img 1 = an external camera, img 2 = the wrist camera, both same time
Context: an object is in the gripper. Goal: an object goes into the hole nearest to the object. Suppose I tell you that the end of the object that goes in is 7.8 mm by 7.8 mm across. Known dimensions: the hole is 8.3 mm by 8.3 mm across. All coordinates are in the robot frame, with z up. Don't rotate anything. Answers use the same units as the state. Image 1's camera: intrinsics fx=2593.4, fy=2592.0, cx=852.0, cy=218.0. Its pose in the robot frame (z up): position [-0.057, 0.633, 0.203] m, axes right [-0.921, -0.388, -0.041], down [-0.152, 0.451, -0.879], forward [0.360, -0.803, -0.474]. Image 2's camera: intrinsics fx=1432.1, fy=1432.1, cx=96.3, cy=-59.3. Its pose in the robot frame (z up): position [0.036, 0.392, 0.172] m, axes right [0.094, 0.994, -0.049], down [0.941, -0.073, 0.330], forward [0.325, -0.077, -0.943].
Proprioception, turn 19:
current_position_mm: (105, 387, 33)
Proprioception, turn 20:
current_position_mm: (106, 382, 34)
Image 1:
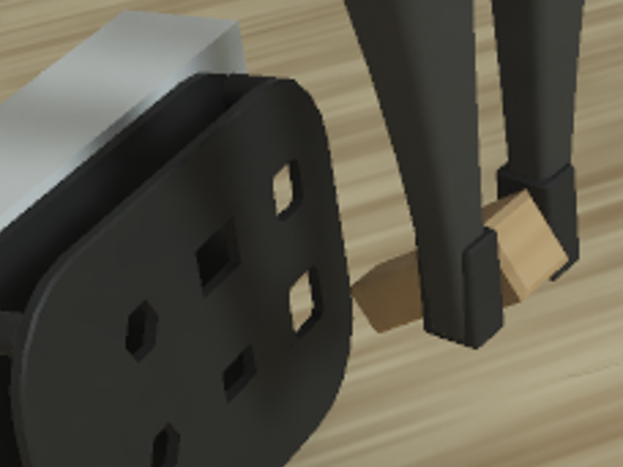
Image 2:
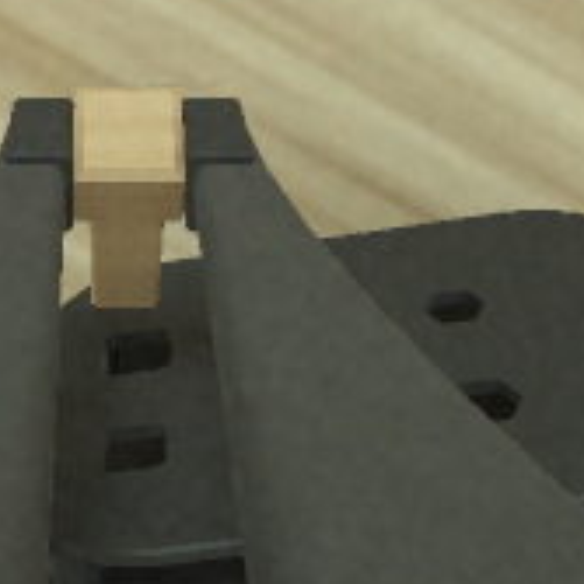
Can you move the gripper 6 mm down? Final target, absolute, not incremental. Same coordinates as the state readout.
(106, 382, 28)
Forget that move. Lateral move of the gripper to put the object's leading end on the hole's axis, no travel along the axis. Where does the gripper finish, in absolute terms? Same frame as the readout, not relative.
(106, 381, 31)
